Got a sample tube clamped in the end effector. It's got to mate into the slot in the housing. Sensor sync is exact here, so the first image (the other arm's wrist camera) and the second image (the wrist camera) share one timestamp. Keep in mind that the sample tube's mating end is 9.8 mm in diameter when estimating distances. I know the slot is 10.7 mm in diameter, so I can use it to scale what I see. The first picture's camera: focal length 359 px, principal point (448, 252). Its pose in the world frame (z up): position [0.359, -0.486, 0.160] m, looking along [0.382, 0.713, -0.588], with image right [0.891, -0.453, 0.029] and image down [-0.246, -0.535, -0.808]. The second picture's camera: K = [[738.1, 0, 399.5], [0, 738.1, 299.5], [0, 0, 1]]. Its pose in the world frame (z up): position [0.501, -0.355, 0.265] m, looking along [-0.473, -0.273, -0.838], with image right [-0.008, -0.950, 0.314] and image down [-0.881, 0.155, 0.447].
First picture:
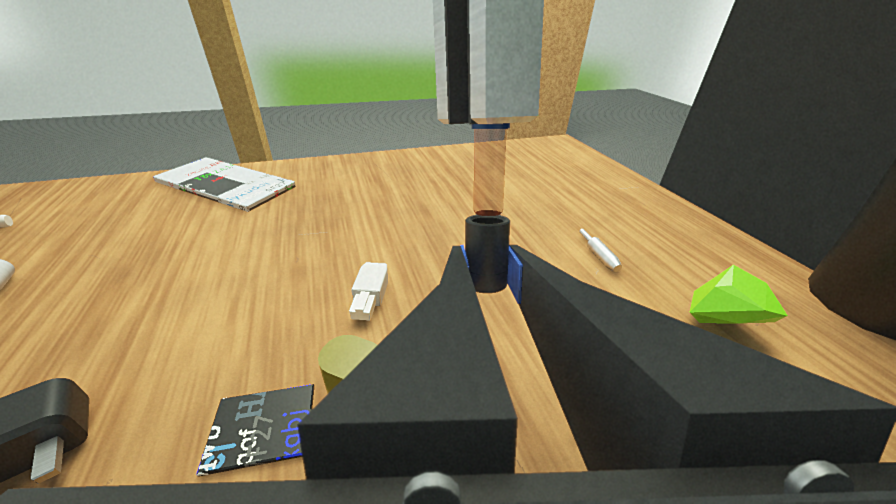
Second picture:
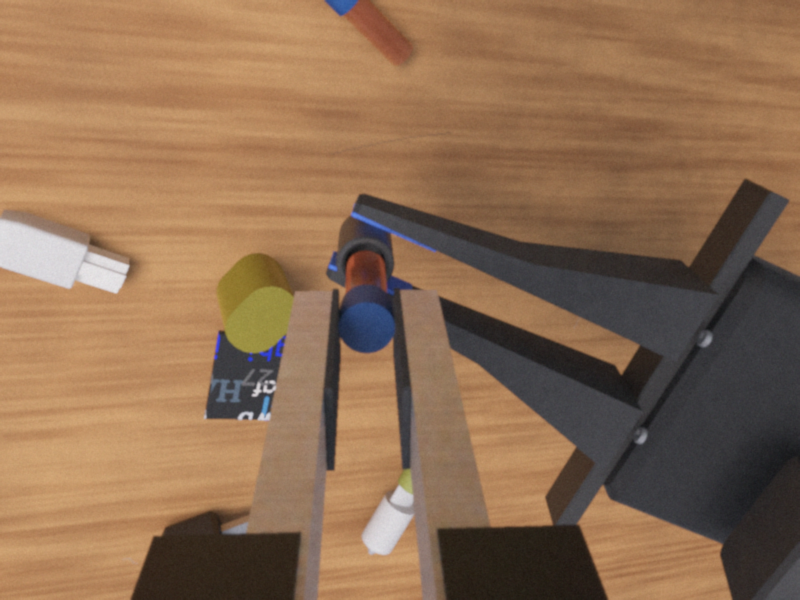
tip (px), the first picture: (488, 212)
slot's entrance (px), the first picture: (487, 219)
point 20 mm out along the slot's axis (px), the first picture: (489, 157)
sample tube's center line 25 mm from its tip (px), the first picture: (490, 133)
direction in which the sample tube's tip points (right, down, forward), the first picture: [0.01, 0.94, 0.34]
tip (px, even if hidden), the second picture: (365, 267)
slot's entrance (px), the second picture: (365, 264)
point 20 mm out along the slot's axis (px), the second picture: (365, 294)
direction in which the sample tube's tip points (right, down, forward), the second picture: [-0.05, -0.39, 0.92]
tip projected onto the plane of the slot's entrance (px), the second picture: (365, 264)
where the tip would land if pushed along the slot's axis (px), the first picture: (487, 219)
